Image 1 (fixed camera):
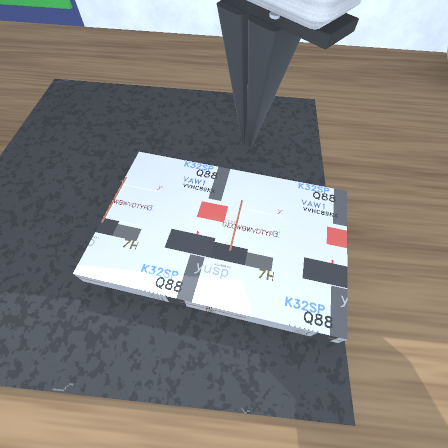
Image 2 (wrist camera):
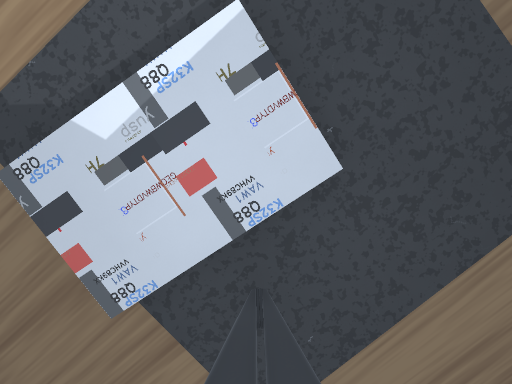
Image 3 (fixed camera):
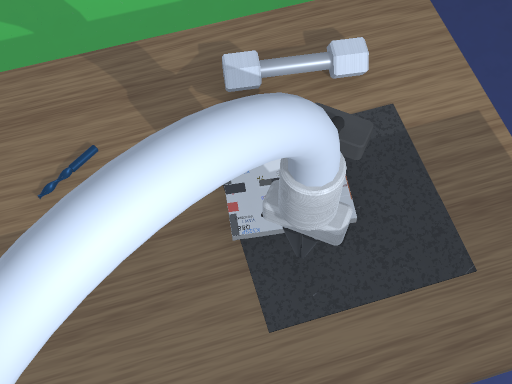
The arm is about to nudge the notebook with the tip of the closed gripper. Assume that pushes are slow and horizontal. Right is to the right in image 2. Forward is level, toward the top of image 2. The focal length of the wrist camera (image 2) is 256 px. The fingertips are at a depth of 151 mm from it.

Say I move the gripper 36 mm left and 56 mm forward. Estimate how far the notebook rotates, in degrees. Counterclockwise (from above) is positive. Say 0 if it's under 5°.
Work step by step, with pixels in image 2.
The push goes from (258, 291) to (194, 196).
In image 2, it goes mostly up.
The center of mass is at (173, 170).
The push's line passes through the center of mass.
Pushing up, through the center of mass, slides it with almost no turn.
Answer: 0
